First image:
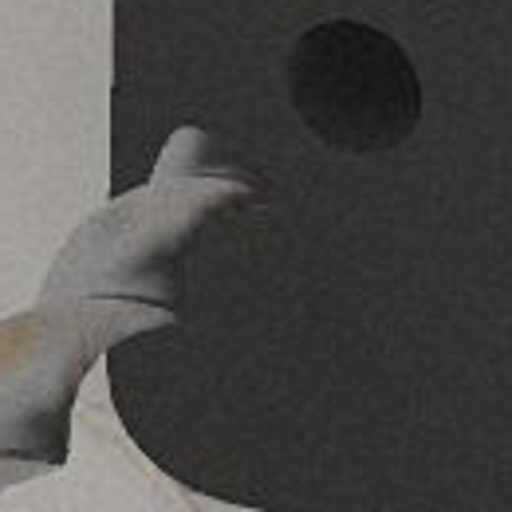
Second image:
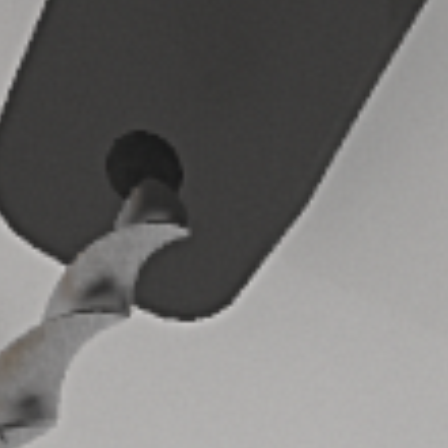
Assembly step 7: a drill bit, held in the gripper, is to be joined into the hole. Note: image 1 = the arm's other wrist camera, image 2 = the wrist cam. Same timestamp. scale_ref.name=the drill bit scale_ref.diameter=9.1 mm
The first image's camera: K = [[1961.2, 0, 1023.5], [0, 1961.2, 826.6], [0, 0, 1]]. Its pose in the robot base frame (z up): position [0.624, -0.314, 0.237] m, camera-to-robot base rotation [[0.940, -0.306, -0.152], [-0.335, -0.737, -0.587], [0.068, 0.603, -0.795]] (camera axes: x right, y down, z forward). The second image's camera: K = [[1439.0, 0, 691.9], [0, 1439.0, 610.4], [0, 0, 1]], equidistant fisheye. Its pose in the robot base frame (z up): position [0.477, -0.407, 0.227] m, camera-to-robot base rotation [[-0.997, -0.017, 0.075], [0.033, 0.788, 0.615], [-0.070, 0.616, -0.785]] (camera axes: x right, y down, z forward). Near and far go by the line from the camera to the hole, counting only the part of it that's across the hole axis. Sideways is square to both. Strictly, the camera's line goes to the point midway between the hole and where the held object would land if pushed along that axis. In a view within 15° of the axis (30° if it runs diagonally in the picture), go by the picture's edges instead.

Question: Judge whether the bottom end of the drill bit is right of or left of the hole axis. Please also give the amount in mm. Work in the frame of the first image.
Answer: 8.3 mm left
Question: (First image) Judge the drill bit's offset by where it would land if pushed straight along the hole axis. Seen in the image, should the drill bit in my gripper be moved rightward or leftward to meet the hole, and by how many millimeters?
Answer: Rightward, 8.3 mm
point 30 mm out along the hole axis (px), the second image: x=45, y=266
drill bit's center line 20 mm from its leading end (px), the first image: x=139, y=264
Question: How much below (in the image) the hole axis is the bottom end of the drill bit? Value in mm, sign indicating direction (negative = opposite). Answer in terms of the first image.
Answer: 2.5
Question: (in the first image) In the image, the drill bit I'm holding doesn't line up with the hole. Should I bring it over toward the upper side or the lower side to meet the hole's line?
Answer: upper
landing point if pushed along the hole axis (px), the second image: x=203, y=168
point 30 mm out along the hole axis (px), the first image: x=272, y=210
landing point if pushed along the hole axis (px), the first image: x=263, y=119
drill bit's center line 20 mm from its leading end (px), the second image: x=112, y=275
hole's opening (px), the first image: x=354, y=88
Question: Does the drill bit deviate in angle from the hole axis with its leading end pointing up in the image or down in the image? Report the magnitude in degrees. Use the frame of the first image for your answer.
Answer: 1° up
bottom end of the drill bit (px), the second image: x=166, y=206
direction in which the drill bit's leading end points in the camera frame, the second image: [0.00, -0.62, 0.79]
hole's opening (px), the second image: x=144, y=170
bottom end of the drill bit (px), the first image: x=225, y=168
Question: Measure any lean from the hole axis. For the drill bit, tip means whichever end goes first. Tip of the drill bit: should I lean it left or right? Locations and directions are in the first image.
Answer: Left.
